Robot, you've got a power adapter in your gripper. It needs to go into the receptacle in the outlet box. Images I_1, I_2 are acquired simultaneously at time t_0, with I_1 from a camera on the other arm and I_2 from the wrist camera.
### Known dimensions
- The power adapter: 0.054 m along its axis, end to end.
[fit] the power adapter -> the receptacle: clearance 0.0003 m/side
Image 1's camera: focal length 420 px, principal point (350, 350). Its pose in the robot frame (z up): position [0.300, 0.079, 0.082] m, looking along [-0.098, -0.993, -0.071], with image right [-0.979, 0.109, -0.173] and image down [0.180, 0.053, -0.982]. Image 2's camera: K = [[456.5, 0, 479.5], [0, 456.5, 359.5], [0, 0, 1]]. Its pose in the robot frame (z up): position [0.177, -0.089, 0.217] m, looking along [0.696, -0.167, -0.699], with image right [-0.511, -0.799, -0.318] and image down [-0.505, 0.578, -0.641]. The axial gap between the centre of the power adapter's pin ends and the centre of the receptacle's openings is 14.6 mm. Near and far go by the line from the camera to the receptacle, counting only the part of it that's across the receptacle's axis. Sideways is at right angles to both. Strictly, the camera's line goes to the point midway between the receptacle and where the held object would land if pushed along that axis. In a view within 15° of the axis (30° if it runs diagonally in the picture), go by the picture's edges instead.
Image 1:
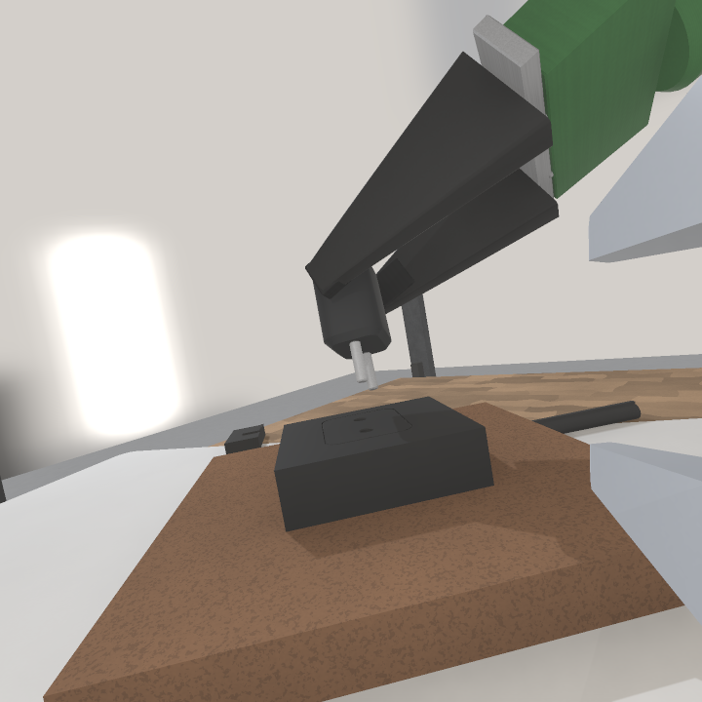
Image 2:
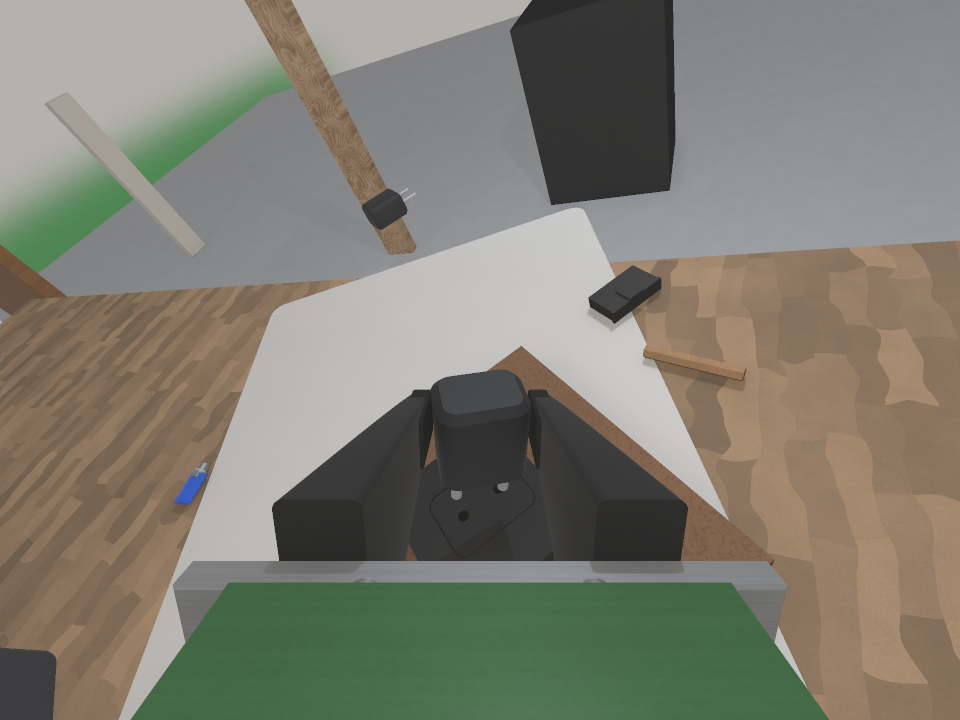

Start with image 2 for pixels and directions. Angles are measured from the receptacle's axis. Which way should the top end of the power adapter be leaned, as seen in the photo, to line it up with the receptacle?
Left
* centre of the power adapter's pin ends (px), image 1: (368, 385)
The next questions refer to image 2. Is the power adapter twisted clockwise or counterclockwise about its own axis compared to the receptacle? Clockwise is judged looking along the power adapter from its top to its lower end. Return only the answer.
clockwise
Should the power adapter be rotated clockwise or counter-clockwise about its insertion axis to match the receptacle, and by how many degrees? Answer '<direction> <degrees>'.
counter-clockwise 18
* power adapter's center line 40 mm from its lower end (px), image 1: (349, 297)
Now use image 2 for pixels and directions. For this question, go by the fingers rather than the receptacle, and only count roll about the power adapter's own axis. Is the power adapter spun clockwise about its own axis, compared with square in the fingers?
no
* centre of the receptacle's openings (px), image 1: (363, 424)
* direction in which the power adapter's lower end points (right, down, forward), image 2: [0.00, 0.80, 0.60]
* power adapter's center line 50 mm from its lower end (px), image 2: (479, 398)
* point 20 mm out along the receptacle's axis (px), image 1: (354, 375)
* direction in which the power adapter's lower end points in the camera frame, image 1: [0.19, 0.94, -0.29]
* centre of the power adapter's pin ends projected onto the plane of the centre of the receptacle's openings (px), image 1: (374, 420)
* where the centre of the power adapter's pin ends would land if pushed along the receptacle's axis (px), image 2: (490, 506)
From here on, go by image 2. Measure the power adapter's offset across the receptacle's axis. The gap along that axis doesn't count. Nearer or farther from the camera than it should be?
nearer
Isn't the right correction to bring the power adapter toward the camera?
No
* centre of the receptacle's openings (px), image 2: (480, 501)
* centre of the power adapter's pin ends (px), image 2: (479, 491)
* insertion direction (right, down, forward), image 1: [0.17, 0.98, 0.07]
